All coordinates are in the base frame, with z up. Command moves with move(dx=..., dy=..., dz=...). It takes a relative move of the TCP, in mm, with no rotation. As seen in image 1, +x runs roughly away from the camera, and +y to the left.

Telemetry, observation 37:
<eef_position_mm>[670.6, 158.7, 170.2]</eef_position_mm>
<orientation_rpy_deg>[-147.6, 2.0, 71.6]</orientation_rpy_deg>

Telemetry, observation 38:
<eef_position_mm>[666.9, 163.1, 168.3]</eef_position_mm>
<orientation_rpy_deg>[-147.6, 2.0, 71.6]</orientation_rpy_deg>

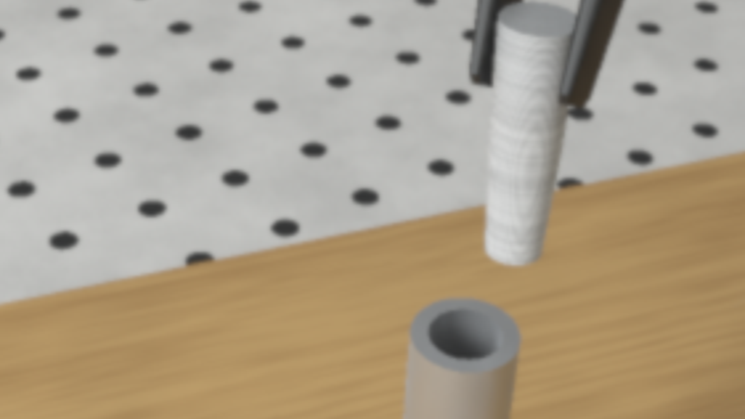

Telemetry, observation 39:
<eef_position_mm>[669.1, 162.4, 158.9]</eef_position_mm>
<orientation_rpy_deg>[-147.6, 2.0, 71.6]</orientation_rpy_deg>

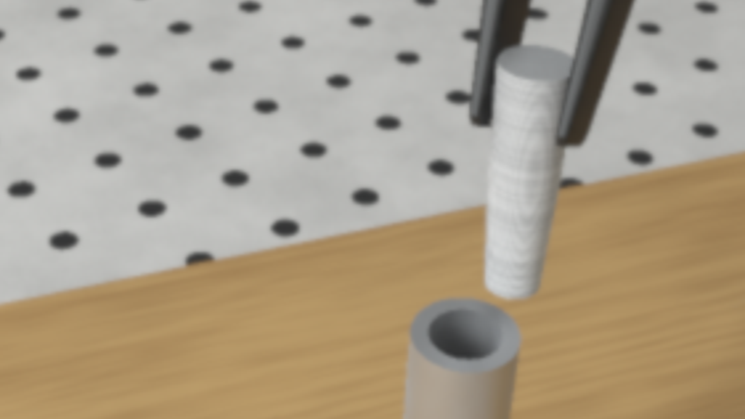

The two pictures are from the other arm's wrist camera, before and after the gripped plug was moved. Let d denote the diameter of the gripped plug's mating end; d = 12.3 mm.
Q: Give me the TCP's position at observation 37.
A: [670.6, 158.7, 170.2]
